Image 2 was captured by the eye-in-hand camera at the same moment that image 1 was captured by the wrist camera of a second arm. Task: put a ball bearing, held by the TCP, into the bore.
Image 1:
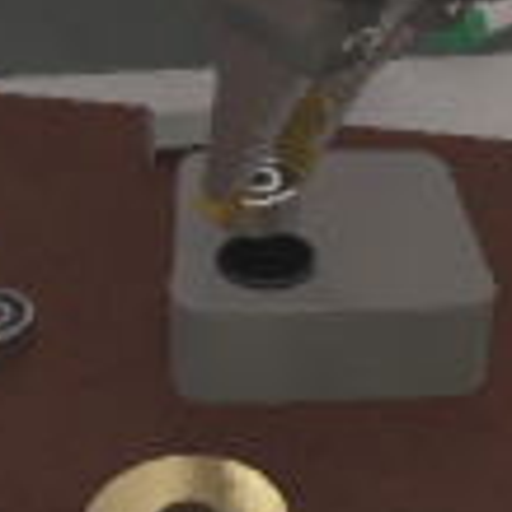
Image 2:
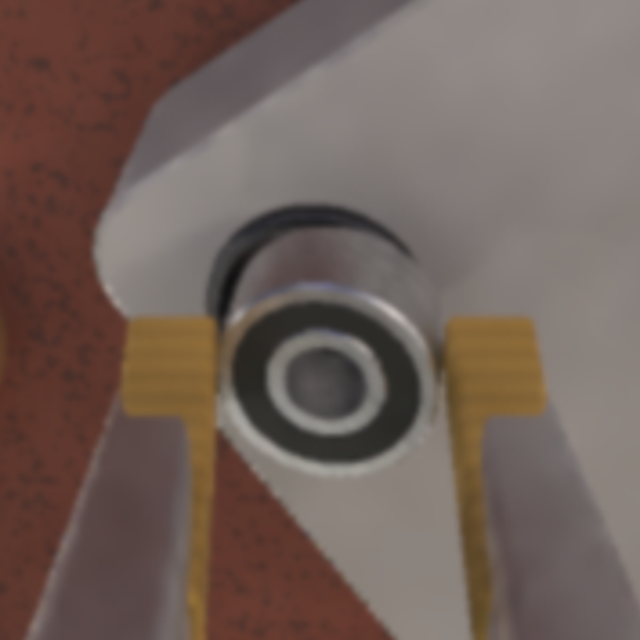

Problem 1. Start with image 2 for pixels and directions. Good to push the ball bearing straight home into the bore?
Not yet. Swing the ball bearing's rear end 3 degrees right and 2 degrees closer to the camera, pivoting on its leading end. Move the ball bearing 2 mm left and 6 mm farther from the camera. Then push it straight in.
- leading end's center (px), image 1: [256, 211]
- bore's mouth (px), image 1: [267, 254]
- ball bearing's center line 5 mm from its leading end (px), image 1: [256, 194]
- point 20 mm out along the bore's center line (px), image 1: [270, 181]
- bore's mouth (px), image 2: [315, 316]
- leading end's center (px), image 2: [338, 320]
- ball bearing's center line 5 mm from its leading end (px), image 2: [331, 353]
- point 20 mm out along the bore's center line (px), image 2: [296, 446]
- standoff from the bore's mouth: 9 mm
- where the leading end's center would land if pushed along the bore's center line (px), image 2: [344, 271]
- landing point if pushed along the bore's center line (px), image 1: [255, 242]
